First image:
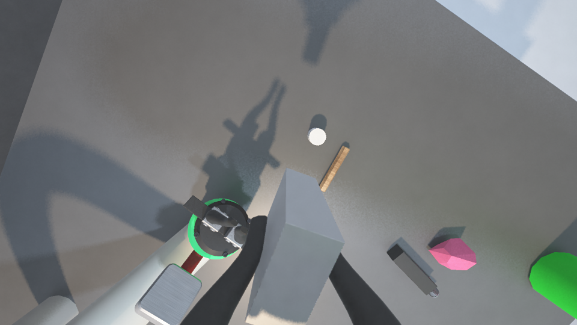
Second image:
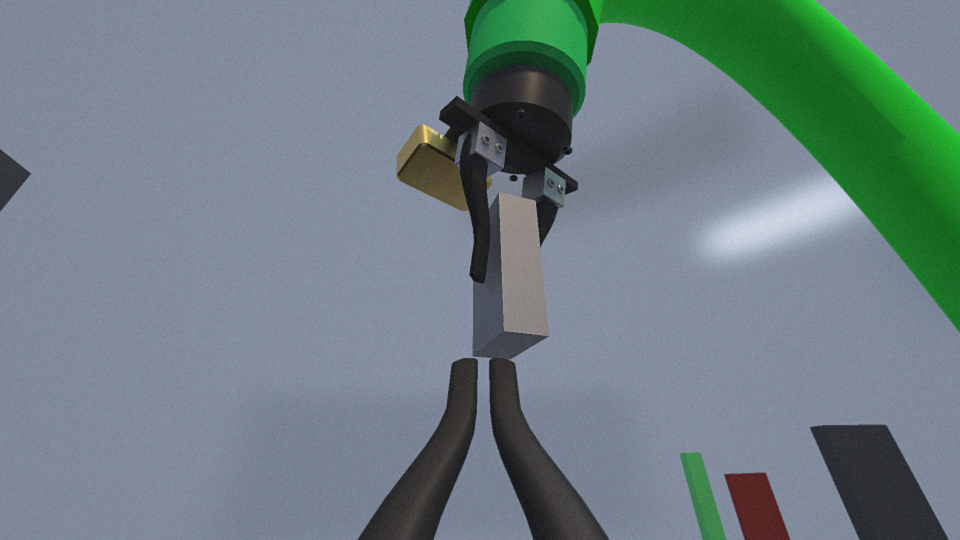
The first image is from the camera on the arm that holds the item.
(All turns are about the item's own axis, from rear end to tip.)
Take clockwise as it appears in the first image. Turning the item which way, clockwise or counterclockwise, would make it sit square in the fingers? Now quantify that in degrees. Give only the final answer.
Counterclockwise, 21°
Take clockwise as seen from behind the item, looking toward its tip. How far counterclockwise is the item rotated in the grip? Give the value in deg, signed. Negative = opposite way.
-21
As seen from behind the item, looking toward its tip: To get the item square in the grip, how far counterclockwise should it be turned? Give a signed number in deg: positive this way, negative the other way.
21
